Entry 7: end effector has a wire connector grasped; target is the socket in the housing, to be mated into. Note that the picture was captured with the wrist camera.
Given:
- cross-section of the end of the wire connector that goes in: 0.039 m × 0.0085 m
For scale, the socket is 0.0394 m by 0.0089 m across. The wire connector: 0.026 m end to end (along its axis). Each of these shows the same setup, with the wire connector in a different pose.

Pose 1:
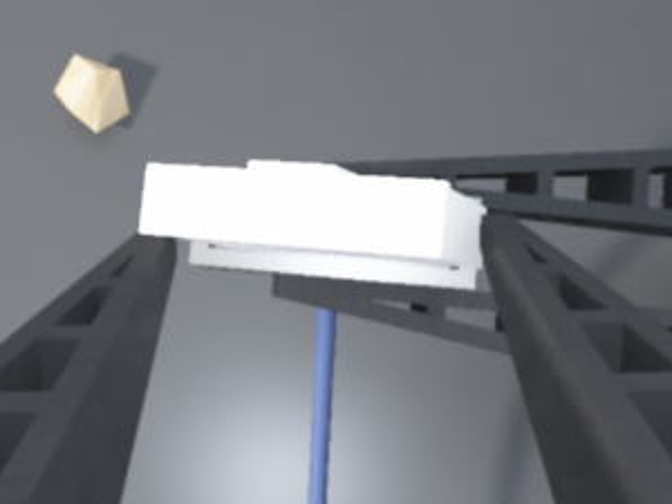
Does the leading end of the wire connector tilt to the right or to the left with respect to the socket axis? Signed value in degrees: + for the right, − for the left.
21
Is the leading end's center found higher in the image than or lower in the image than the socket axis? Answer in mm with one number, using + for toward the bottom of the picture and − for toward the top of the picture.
0
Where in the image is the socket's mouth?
(336, 230)

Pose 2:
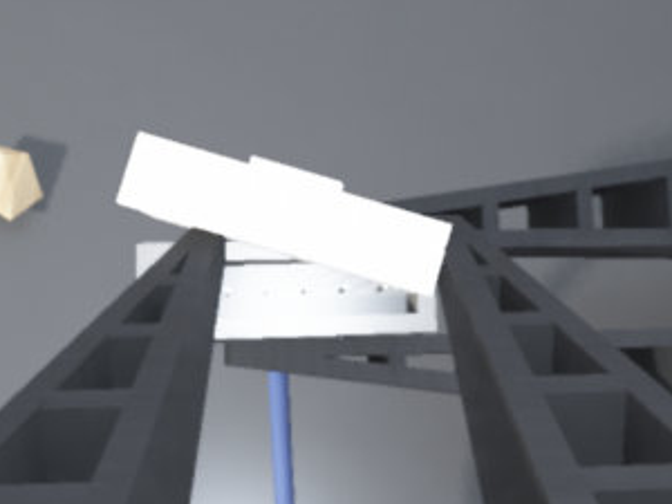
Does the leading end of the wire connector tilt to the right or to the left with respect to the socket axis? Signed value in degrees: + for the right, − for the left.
5
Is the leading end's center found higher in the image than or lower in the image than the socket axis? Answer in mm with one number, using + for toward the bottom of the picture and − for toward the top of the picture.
-9
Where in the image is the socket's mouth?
(287, 287)

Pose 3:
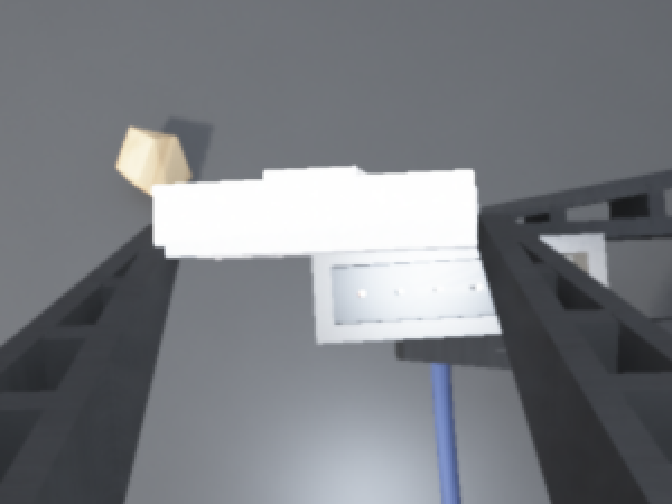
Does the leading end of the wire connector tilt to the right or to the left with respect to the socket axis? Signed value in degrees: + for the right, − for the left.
10
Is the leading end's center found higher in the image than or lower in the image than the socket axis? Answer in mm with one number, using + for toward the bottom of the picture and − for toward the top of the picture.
-9
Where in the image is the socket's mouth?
(461, 288)

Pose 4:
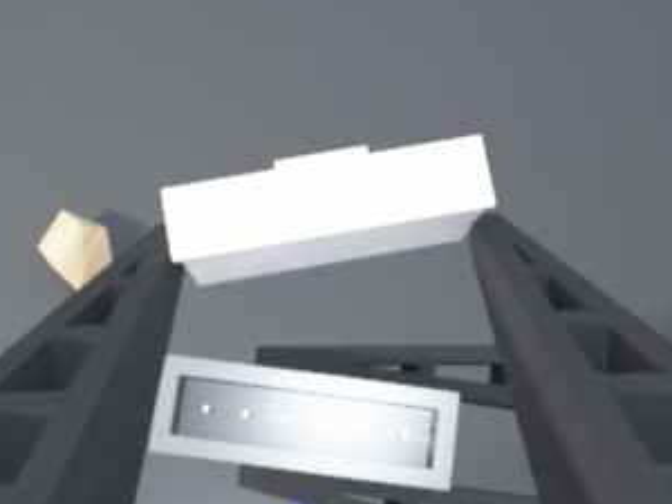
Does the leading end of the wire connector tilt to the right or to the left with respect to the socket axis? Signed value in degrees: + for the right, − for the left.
0
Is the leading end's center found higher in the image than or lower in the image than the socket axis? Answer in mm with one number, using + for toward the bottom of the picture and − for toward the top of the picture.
-27
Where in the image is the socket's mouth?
(305, 421)
